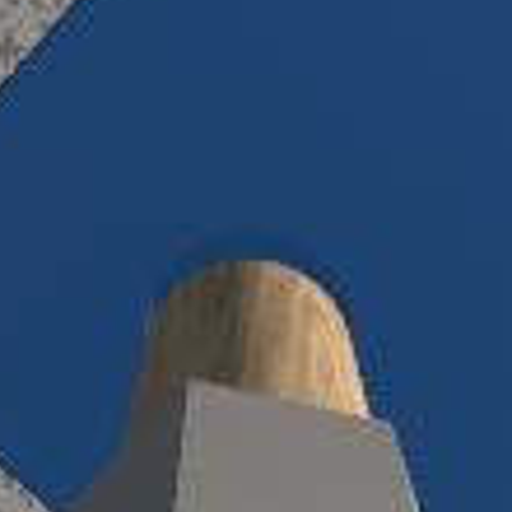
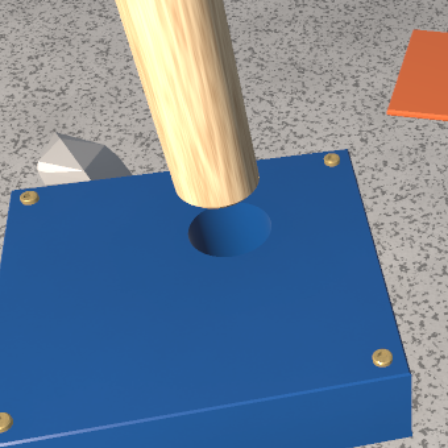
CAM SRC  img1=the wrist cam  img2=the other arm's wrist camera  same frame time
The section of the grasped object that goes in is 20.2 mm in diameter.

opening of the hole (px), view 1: (248, 332)
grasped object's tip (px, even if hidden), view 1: (248, 359)
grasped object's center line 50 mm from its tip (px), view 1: (250, 494)
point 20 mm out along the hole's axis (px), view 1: (248, 371)
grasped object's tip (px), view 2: (218, 186)
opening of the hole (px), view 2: (230, 228)
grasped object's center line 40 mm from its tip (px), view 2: (176, 24)
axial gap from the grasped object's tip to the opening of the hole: 13 mm
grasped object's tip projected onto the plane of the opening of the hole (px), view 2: (229, 228)
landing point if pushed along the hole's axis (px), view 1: (247, 334)
